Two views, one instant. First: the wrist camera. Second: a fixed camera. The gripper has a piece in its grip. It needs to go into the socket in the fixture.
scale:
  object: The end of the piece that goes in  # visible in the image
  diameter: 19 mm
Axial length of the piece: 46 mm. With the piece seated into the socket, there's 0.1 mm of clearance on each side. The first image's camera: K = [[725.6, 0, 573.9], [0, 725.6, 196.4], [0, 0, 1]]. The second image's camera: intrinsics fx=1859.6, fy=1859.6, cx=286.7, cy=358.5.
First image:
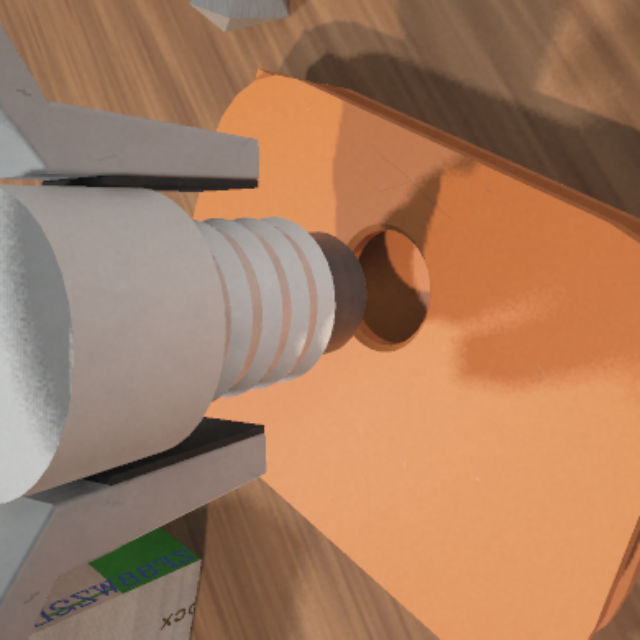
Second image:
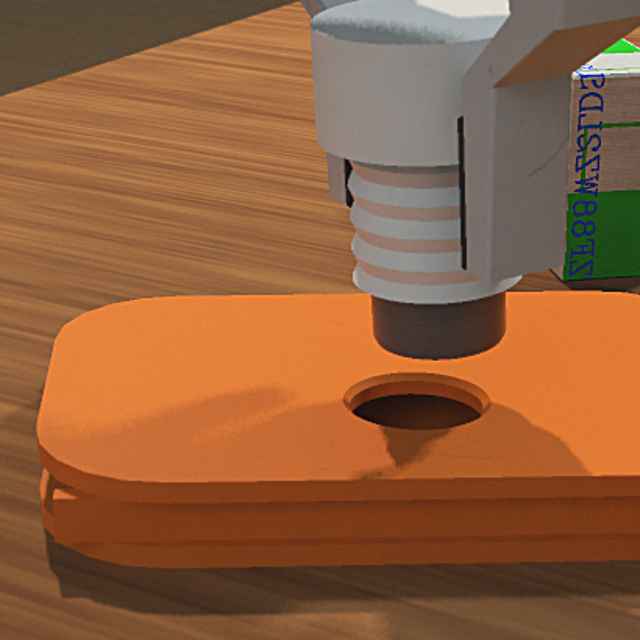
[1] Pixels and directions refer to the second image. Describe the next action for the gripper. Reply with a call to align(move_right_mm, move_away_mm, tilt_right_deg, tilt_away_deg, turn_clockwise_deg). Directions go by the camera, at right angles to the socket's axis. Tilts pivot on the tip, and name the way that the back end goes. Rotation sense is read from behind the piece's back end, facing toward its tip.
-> align(-3.0, -1.6, 3, 1, 0)
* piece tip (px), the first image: (322, 291)
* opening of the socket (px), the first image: (381, 287)
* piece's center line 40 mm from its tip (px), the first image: (43, 333)
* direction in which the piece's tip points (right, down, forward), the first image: [0.44, 0.01, 0.90]
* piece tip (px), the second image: (439, 335)
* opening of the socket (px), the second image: (416, 400)
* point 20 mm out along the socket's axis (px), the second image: (420, 268)
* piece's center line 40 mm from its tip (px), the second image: (430, 60)
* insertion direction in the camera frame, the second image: [0.00, 0.93, 0.37]
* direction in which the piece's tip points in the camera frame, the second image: [0.06, 0.92, 0.38]
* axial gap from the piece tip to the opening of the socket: 9.4 mm
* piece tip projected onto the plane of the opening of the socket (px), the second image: (437, 396)
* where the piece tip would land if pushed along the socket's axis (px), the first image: (366, 286)
